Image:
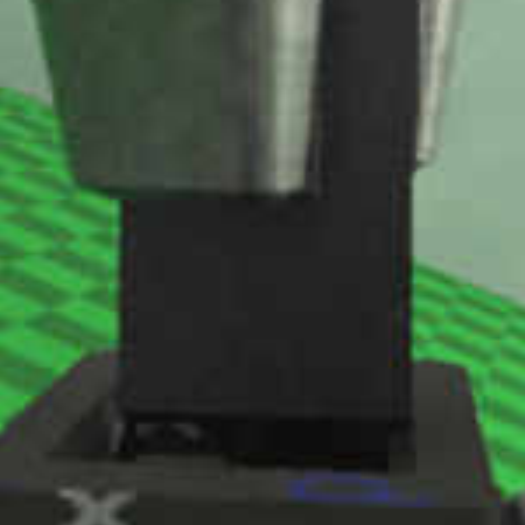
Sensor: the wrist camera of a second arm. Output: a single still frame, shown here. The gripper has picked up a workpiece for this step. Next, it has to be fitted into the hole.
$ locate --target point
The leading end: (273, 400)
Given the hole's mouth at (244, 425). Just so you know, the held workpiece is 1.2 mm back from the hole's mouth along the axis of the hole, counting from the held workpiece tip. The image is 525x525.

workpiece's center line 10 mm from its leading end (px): (274, 231)
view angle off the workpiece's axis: 79 degrees
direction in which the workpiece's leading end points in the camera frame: [-0.01, 1.00, -0.01]
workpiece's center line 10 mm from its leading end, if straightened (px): (275, 231)
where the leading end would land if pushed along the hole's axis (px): (273, 421)

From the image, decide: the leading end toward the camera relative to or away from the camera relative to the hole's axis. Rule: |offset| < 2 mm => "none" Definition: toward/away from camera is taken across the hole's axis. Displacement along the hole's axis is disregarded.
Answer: none

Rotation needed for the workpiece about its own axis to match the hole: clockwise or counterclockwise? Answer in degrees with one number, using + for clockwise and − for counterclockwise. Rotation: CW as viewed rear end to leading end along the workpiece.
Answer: 0

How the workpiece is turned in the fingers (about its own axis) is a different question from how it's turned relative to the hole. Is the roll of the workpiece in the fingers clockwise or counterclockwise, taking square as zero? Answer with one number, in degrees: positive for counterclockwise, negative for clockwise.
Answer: +16

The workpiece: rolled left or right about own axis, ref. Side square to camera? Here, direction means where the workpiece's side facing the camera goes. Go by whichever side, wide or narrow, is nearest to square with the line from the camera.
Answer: left
